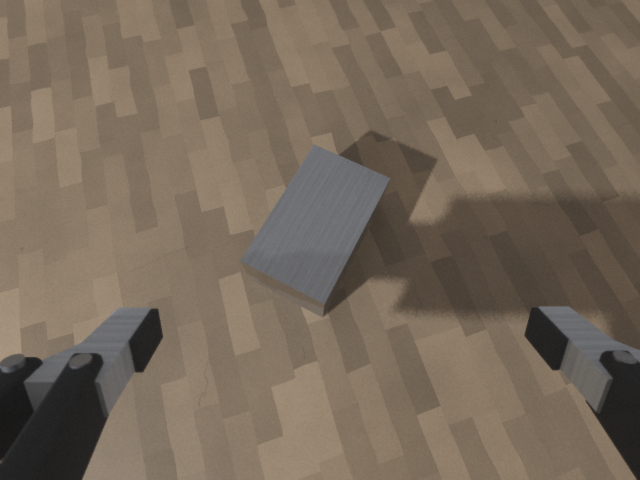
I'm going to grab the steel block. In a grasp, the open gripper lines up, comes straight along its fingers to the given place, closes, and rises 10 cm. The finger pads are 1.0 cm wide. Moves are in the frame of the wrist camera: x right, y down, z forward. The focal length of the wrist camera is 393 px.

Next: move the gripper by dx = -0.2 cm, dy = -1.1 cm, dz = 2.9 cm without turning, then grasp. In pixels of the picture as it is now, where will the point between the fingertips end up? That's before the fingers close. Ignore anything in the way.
(335, 276)

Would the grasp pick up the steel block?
No.

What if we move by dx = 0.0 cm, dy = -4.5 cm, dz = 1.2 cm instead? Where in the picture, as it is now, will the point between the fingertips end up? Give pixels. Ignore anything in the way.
(343, 177)

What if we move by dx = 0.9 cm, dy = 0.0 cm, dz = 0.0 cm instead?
(376, 321)
